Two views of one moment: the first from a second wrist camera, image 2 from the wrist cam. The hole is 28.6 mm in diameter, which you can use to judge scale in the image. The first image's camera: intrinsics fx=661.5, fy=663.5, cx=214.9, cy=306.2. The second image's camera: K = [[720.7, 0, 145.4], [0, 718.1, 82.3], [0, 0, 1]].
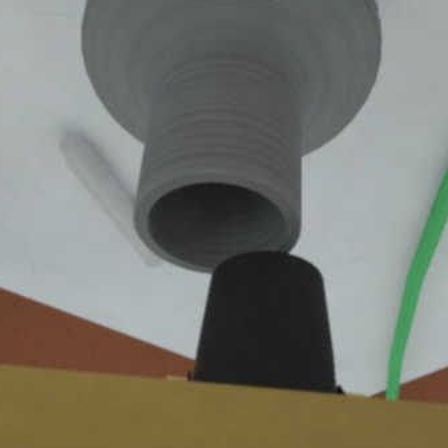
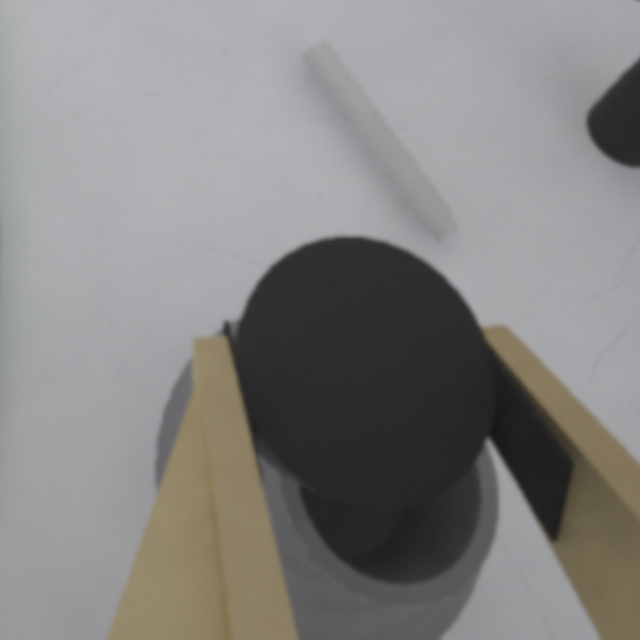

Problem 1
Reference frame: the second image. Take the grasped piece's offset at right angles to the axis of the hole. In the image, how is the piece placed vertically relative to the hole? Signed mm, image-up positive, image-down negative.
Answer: +12 mm
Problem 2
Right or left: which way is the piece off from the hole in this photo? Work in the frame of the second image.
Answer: It's off to the left.
